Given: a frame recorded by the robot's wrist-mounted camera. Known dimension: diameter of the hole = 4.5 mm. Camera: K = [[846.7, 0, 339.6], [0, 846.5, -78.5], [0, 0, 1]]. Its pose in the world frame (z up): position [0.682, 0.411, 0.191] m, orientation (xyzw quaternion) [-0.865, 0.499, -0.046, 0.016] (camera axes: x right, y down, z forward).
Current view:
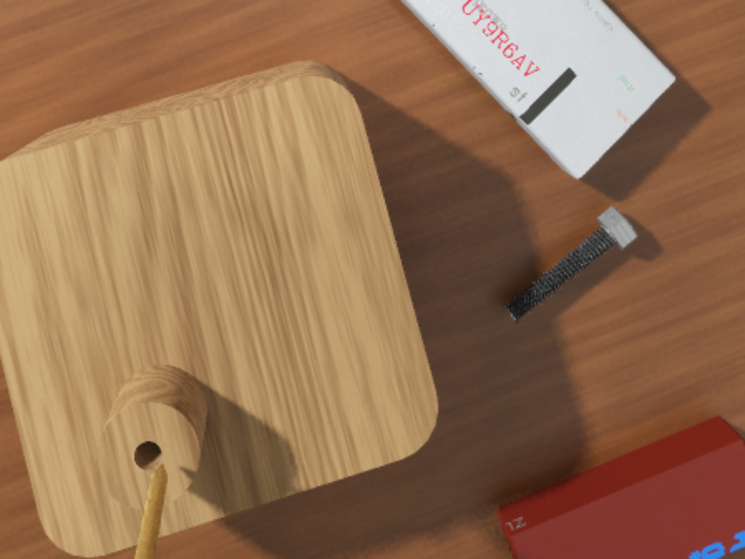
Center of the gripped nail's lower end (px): (162, 464)
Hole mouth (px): (148, 455)
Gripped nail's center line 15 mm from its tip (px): (151, 523)
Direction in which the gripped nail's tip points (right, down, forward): [-0.11, 0.08, 0.99]
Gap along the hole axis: 2.2 mm
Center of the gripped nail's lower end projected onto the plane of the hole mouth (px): (164, 456)
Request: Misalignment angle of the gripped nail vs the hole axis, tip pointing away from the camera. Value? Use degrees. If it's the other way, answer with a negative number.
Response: 1
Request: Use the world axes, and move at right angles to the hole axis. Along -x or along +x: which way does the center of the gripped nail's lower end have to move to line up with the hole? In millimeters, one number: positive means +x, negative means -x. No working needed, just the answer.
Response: -1.0
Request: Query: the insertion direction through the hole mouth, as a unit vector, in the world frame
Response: [0.00, 0.00, -1.00]
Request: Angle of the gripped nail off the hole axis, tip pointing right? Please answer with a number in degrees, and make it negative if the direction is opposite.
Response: -2
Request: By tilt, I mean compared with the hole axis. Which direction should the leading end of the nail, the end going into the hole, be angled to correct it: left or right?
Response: right
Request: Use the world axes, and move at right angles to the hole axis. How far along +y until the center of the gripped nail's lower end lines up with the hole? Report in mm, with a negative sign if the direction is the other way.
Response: 2.4
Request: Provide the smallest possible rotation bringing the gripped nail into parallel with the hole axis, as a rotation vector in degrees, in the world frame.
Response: [-2, -2, 0]
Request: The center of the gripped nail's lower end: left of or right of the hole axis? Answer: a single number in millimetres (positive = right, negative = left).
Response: 2.5
